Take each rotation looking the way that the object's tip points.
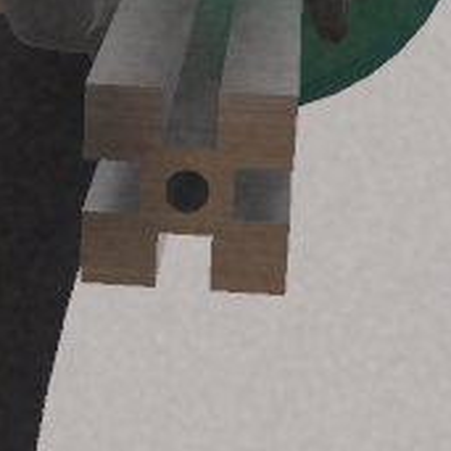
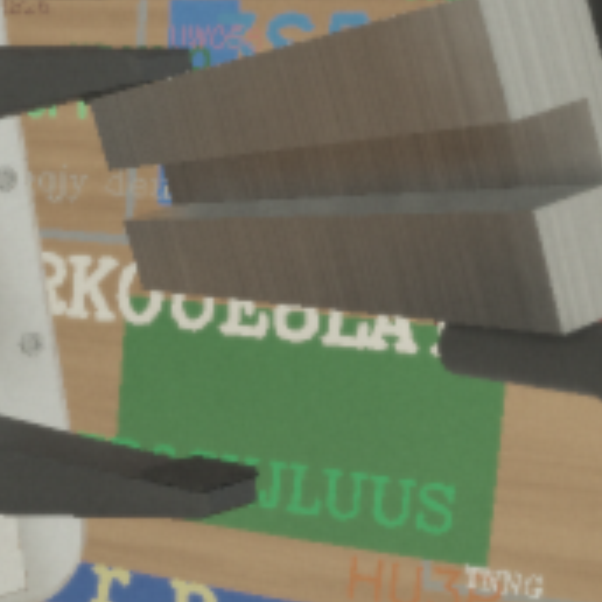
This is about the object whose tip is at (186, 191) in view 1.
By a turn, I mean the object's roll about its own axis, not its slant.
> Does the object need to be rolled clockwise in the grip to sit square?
yes
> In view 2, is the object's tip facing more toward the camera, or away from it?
away
